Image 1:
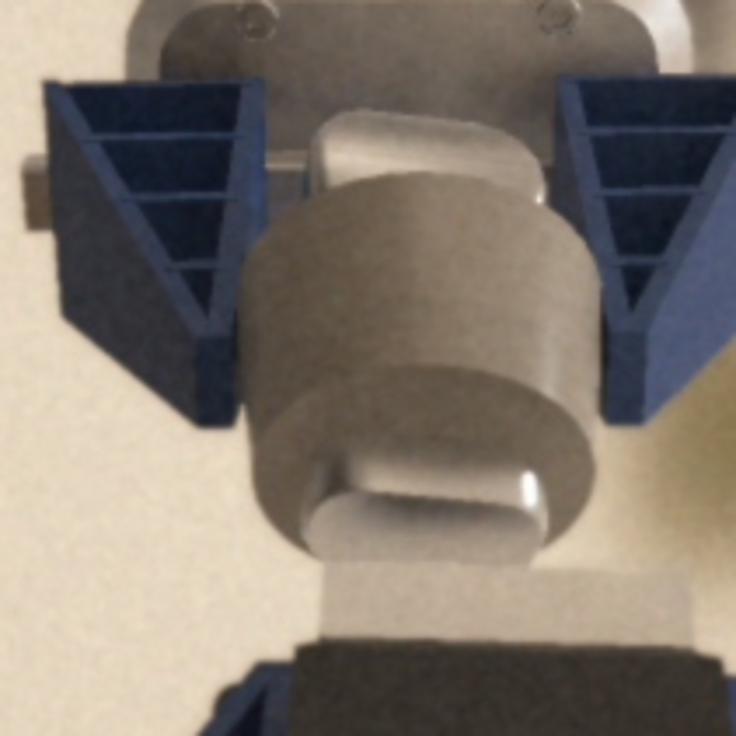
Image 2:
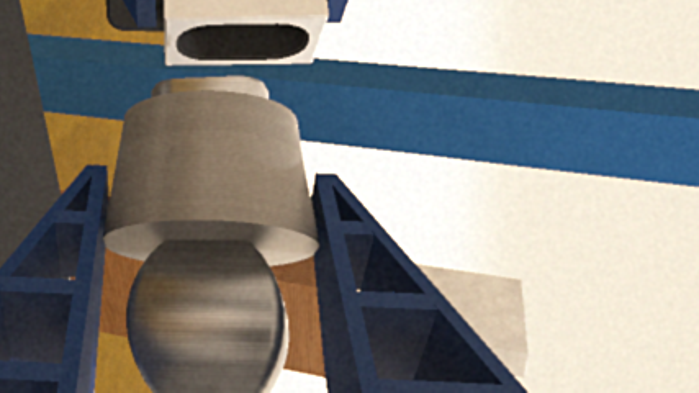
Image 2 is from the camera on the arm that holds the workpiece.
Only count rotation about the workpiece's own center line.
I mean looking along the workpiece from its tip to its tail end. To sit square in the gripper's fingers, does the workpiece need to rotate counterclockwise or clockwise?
counterclockwise
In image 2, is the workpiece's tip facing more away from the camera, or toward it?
away
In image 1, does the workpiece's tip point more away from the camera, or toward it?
toward
